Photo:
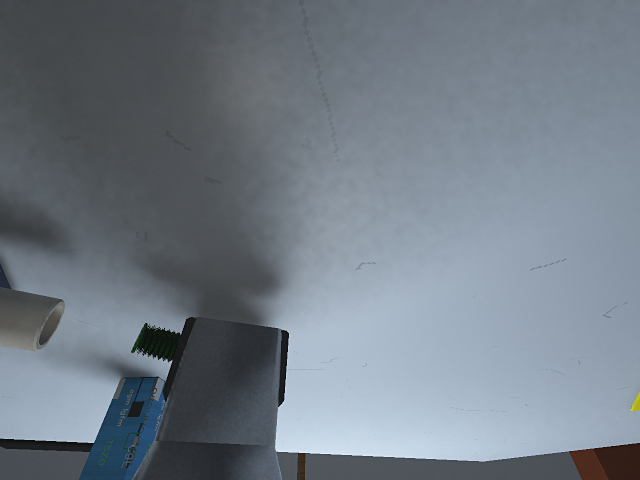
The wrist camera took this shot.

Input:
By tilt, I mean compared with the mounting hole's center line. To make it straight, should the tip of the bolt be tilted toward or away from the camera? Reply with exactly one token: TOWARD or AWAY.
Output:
AWAY
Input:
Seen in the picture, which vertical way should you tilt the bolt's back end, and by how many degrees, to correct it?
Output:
Up, 5°
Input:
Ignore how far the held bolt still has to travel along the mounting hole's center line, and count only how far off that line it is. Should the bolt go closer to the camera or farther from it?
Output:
Closer
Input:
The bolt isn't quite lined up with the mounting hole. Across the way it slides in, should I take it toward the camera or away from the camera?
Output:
toward
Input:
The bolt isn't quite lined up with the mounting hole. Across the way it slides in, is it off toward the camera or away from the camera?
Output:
away
